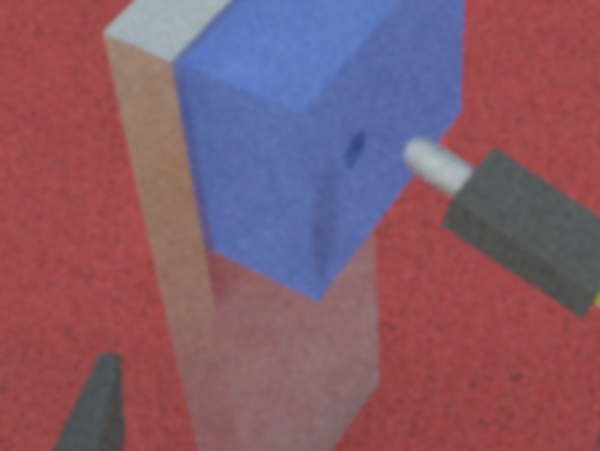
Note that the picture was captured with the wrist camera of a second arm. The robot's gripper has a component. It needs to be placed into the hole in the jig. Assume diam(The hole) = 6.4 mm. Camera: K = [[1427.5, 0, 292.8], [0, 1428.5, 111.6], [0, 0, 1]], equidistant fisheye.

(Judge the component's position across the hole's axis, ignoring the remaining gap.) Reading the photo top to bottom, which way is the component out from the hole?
Toward the top

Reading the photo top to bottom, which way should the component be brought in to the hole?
Toward the bottom

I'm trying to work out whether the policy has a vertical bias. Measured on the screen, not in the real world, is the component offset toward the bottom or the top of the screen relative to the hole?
Top

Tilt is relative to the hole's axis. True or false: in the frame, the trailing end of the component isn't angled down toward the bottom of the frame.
False

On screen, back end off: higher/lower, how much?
Lower, 10°

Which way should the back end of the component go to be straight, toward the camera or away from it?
Toward the camera, by 8°.

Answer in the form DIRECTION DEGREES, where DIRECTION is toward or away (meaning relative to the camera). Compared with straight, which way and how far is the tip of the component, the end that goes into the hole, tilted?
toward 8

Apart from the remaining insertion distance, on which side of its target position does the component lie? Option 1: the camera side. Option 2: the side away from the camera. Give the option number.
1
